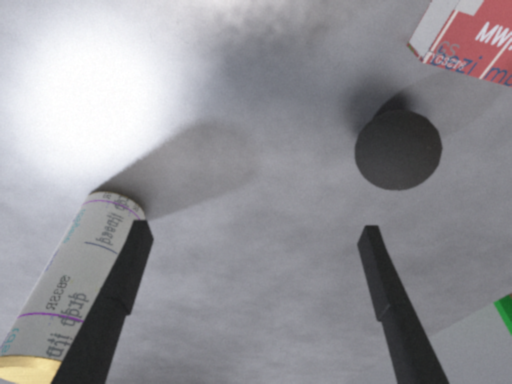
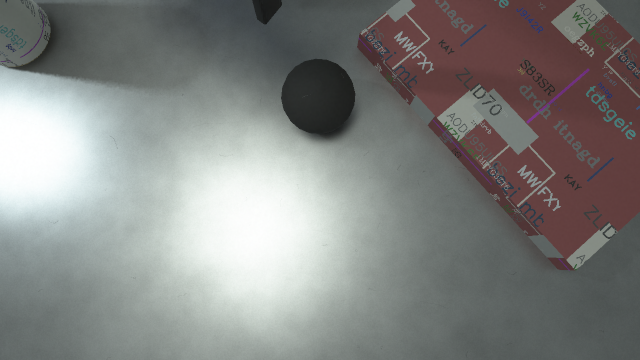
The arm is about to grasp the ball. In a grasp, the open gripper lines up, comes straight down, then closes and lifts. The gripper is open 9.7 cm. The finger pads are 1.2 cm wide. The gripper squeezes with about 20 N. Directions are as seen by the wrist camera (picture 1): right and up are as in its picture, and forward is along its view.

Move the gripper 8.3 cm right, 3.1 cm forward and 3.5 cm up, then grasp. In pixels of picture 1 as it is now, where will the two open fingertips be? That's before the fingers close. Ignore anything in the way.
(316, 160) and (488, 164)

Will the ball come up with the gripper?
No
